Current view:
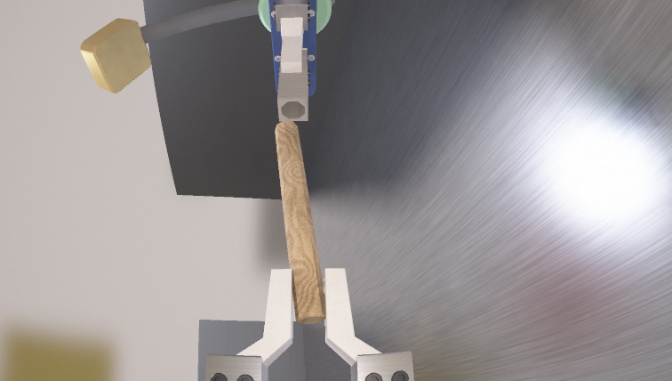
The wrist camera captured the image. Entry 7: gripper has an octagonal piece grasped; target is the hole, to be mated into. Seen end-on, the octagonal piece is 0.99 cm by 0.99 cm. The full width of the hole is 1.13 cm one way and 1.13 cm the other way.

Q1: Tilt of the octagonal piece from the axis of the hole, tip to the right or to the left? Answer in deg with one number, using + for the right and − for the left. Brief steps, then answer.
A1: Tip at (286, 128)
50 mm back along its center line: (298, 219)
If it were straight, that would be at (282, 221)
The difference has a component of 15.4 px to the right
At about 2.65 px/mm, that's 15.4 / 2.65 = 5.8 mm
Its tail end leans asin(5.8 / 50) = 7° that way, so its tip points to the left
So: -7

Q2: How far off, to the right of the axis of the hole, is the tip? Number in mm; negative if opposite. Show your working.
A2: Tip at (286, 128), hole at (293, 110)
Gap along the axis ≈ 12.1 mm
Pushed straight in, it lands at (286, 110)
Its miss has a component of 6.3 px to the left
Scale that way ≈ 2.06 px/mm
Offset = 6.3 / 2.06 = 3.1 mm
So: -3.1

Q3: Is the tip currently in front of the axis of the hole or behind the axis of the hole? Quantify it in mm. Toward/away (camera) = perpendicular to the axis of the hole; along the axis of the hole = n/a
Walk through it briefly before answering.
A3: Tip at (286, 128), hole at (293, 110)
Gap along the axis ≈ 12.1 mm
Pushed straight in, it lands at (286, 110)
Its miss has a component of 0.6 px away from the viewer
Scale that way ≈ 1.53 px/mm
Offset = 0.6 / 1.53 = 0.4 mm
So: behind, 0.4 mm
